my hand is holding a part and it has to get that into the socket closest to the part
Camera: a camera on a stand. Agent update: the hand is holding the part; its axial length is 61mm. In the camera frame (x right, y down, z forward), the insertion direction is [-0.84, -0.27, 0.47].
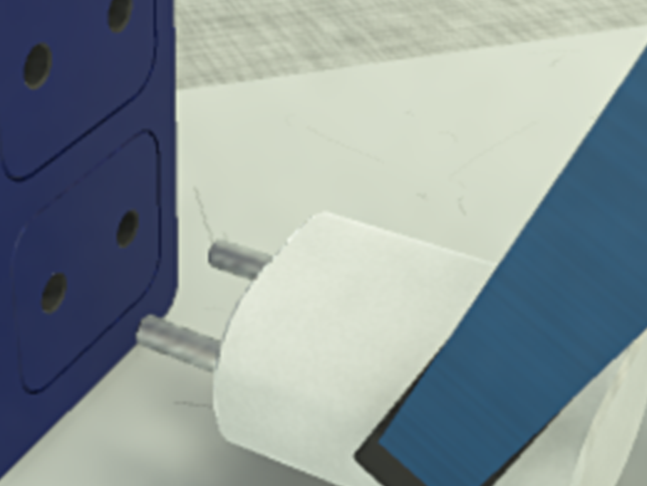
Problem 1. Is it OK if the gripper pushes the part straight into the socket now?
Not yet. Twist the part 5 degrees clockwise, as seen from its tail end. Then slide it straight in.
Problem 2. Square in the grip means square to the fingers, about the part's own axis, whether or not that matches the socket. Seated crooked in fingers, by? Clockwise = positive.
-19°
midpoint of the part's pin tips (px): [179, 289]
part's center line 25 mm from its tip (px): [341, 346]
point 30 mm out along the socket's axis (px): [275, 324]
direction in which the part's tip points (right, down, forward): [-0.84, -0.27, 0.48]
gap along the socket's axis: 15 mm
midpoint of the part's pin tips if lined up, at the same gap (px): [179, 290]
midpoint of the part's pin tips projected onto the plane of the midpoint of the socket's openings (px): [92, 258]
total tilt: 0 degrees
